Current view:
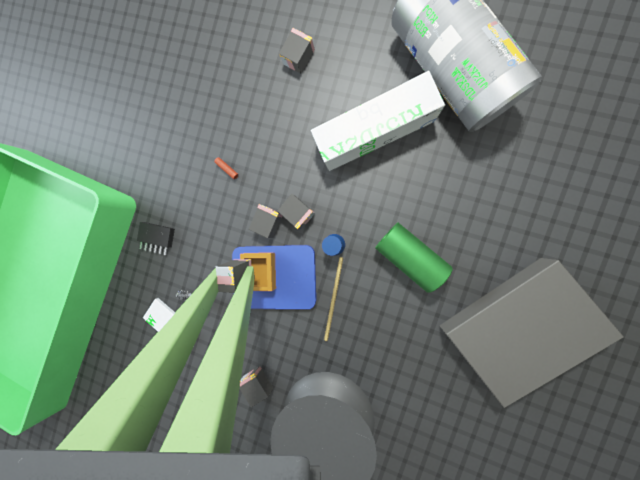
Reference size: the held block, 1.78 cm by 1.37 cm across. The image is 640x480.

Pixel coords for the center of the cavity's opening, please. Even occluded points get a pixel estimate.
(255, 272)

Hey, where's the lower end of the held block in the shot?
(244, 270)

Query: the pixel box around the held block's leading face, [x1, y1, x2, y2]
[235, 259, 253, 282]

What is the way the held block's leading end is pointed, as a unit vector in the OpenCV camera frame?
[0.31, -0.17, 0.94]

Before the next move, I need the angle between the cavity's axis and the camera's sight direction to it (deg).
24

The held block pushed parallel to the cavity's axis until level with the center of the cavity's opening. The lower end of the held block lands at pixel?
(252, 268)

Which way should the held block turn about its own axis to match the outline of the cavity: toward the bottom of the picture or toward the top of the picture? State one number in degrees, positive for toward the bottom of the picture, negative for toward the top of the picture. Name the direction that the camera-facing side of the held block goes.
-1

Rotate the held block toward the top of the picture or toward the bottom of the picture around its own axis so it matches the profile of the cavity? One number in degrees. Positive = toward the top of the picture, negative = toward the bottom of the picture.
1

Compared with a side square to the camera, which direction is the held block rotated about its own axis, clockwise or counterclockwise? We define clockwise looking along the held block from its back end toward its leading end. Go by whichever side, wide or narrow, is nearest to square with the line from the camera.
clockwise

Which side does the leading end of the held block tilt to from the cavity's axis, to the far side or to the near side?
near side

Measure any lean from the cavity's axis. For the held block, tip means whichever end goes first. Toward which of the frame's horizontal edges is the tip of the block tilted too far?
Toward the top edge

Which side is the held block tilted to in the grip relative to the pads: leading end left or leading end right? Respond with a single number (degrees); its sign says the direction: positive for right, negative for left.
16

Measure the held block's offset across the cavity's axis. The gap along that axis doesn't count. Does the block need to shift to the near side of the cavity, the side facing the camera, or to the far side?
near

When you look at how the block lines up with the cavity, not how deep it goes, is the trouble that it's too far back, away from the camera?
Yes

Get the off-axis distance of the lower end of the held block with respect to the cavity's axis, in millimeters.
4.1
